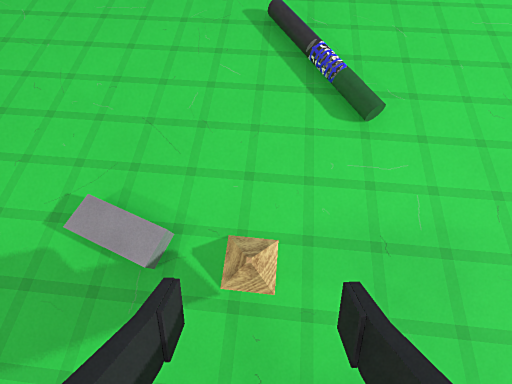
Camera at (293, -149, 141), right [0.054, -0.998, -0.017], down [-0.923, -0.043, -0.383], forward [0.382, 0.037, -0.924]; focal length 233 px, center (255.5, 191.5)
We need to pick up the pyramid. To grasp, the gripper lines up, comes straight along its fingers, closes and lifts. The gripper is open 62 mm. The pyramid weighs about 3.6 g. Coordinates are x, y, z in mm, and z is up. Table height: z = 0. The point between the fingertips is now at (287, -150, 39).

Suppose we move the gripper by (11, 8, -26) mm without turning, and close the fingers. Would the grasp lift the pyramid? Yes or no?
No
